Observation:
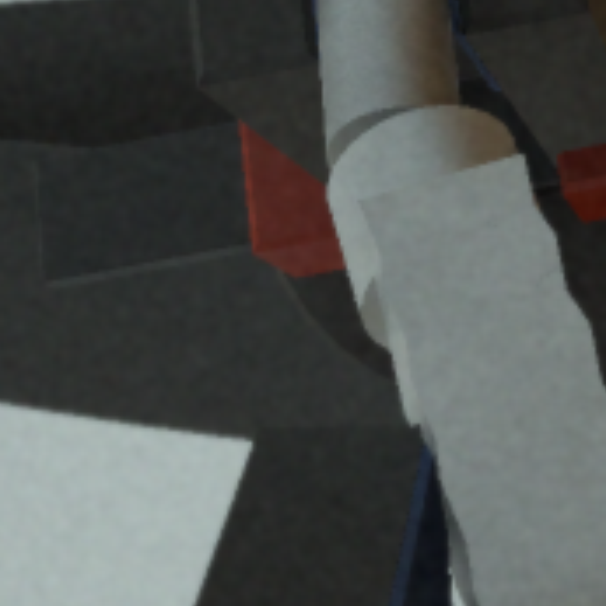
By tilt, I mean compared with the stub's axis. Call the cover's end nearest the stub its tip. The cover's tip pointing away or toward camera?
away
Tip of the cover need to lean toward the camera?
Yes
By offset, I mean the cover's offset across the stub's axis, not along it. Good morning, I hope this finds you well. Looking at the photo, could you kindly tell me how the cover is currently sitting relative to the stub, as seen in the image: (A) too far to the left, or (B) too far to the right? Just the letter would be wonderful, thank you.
B
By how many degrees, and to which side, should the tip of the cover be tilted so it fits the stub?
9° to the right
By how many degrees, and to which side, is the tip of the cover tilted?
9° to the left
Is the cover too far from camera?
No
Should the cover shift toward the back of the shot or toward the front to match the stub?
Toward the back
